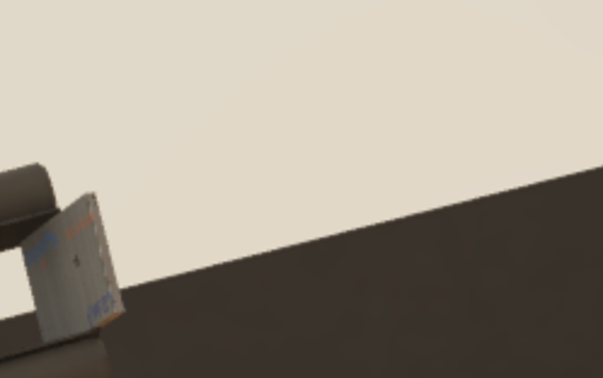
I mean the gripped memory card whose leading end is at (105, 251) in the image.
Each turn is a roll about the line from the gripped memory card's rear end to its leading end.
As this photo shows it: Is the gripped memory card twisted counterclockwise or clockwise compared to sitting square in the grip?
clockwise
